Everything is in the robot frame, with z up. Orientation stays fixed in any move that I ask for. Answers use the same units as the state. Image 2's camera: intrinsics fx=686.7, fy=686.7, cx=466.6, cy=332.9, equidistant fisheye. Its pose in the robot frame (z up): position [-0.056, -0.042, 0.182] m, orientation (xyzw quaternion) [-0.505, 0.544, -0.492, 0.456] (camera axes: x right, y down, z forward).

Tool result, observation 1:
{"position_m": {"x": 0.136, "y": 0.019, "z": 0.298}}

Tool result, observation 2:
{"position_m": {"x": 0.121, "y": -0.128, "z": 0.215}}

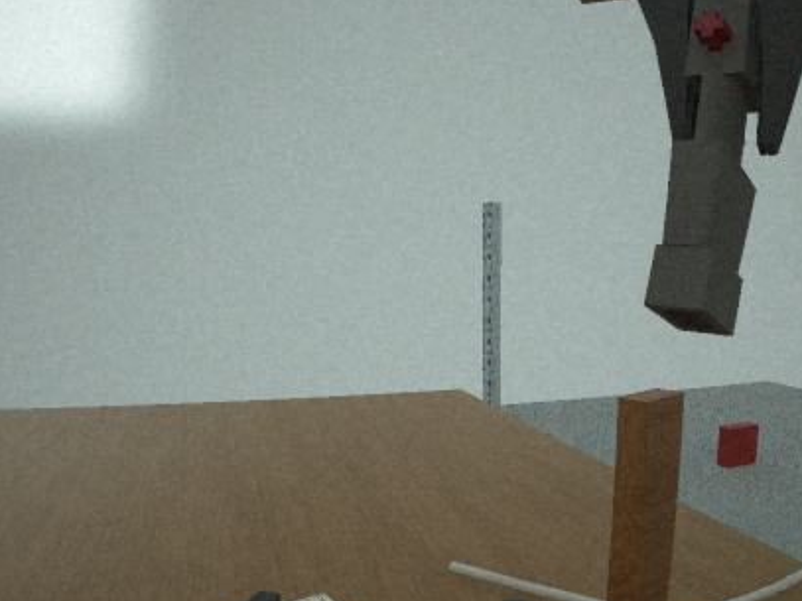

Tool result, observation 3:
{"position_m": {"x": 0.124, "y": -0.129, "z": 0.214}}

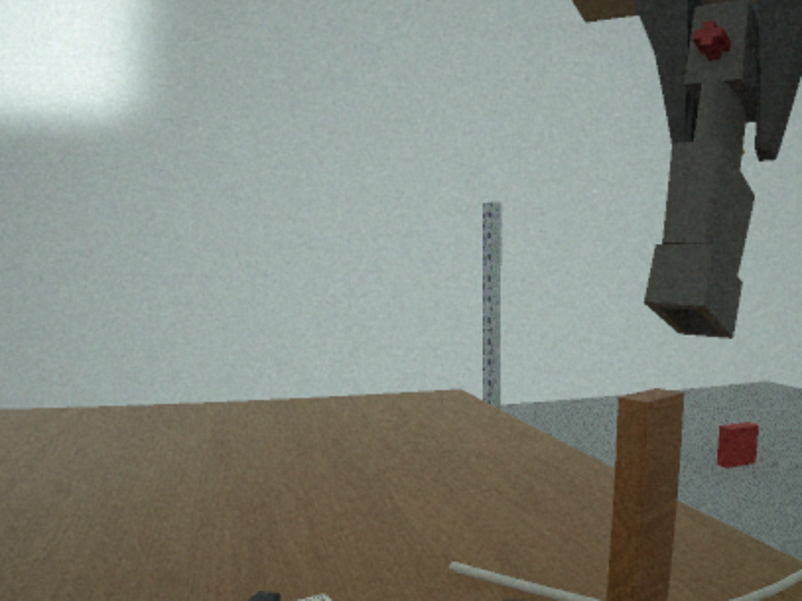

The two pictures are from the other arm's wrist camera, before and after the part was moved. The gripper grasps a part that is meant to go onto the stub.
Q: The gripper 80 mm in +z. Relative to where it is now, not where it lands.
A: {"x": 0.000, "y": 0.000, "z": 0.080}
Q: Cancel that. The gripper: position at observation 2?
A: {"x": 0.121, "y": -0.128, "z": 0.215}
